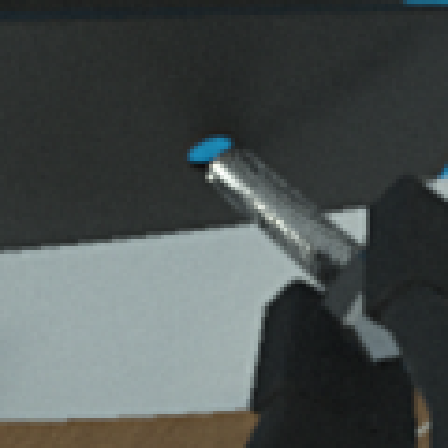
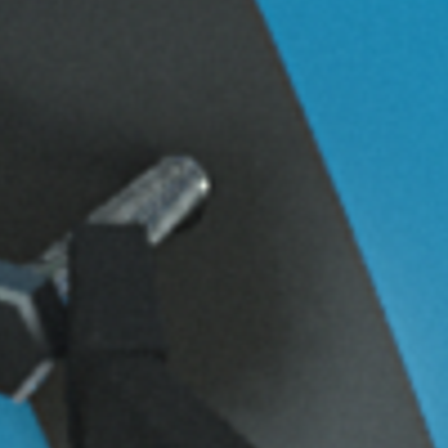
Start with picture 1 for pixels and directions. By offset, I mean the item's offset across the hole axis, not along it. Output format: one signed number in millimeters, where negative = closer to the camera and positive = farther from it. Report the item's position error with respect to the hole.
3

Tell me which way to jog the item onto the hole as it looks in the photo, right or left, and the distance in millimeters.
Left, 2 millimeters

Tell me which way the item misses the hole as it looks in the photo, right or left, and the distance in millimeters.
Right, 2 millimeters

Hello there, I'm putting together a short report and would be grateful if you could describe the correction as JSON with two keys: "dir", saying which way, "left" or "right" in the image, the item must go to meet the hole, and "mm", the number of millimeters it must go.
{"dir": "left", "mm": 2}

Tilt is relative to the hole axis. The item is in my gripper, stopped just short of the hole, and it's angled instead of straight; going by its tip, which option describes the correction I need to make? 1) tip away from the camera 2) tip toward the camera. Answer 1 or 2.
2

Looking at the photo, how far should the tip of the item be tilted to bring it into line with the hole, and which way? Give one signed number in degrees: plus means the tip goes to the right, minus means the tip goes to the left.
12°
